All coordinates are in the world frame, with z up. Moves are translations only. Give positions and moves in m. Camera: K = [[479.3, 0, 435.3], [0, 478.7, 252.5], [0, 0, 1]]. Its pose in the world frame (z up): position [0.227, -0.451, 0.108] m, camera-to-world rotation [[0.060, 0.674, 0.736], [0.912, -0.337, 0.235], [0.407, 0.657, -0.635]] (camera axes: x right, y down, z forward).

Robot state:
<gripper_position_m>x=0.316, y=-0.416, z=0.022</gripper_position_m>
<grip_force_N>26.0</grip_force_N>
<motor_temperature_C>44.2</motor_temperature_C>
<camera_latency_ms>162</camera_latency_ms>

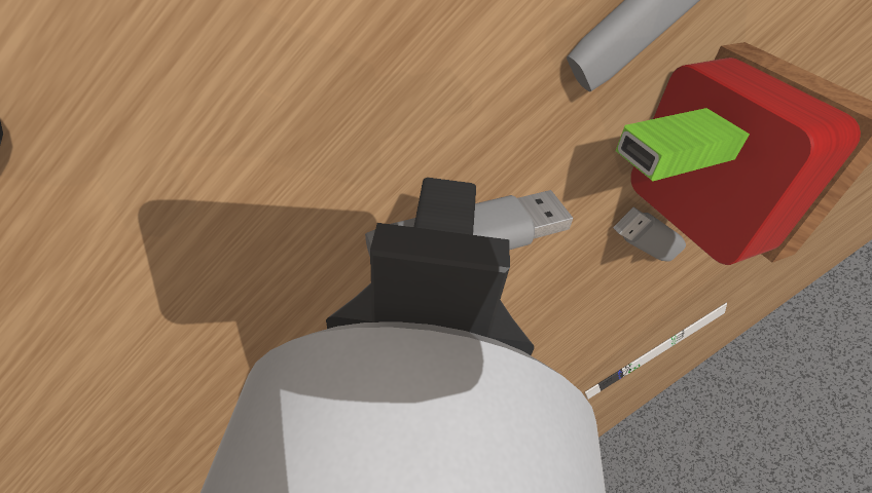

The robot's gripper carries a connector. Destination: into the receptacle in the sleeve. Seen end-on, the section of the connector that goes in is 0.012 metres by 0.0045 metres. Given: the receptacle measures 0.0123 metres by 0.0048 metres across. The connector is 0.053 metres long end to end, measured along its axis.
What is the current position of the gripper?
x=0.316, y=-0.416, z=0.022

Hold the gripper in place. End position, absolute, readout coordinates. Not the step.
x=0.316, y=-0.416, z=0.022
